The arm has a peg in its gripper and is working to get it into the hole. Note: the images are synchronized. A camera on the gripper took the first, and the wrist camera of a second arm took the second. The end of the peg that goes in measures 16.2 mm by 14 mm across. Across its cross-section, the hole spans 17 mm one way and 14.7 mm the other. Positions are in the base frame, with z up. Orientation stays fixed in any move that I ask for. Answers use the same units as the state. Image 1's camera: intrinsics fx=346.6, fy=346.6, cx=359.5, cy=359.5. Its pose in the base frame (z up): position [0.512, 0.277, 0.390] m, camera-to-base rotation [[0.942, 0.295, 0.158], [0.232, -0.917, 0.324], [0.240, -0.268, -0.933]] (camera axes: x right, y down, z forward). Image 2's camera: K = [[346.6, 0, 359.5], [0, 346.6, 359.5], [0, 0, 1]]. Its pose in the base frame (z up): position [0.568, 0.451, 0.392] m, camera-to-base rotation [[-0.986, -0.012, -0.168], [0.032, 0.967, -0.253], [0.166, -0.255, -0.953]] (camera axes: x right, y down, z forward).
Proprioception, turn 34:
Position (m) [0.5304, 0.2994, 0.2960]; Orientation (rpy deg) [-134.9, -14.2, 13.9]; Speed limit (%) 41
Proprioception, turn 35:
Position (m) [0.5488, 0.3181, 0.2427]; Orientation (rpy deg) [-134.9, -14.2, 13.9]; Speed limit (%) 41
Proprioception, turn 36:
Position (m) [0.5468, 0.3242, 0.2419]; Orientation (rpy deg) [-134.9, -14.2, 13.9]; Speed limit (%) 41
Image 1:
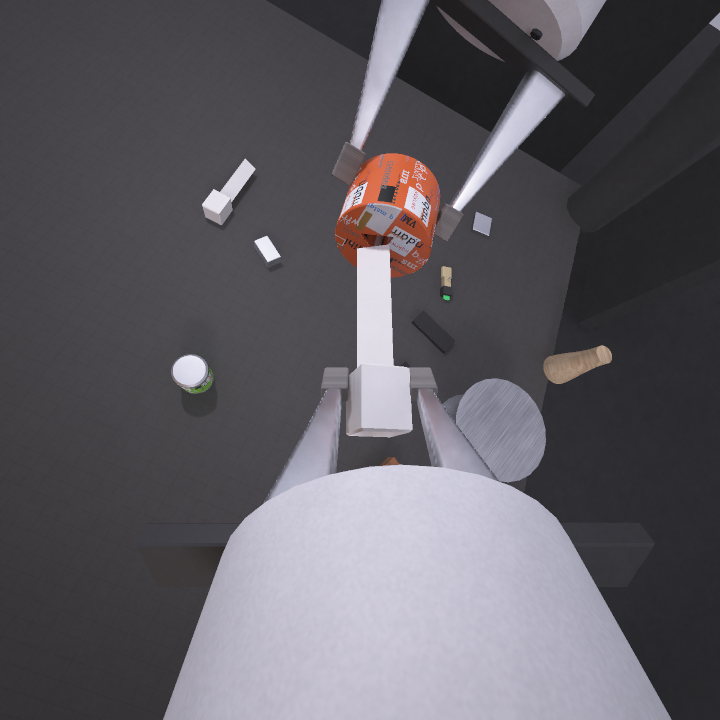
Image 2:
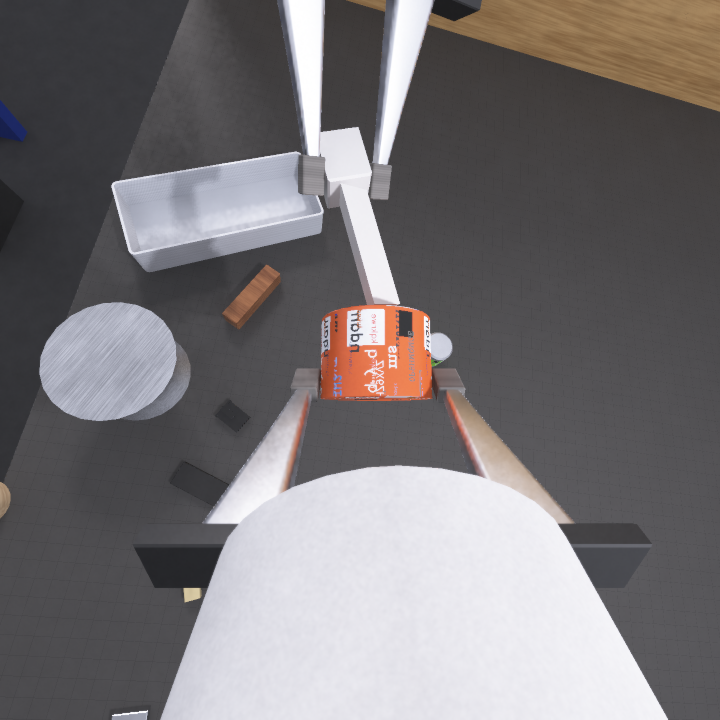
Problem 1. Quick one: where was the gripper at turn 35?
[0.5488, 0.3181, 0.2427]

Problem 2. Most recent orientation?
[-134.9, -14.2, 13.9]

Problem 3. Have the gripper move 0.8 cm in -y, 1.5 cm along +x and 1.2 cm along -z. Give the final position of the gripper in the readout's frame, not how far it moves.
[0.5618, 0.3162, 0.2299]
